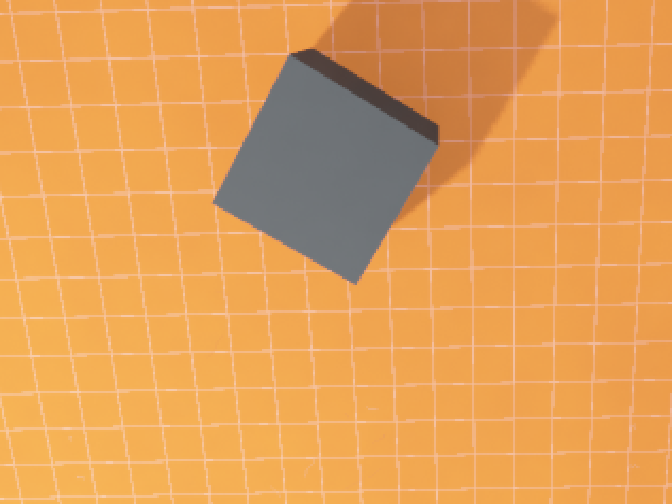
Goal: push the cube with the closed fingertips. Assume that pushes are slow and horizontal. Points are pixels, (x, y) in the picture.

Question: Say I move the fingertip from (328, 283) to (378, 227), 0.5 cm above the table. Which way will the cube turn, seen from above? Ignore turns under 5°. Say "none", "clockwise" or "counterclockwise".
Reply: counterclockwise
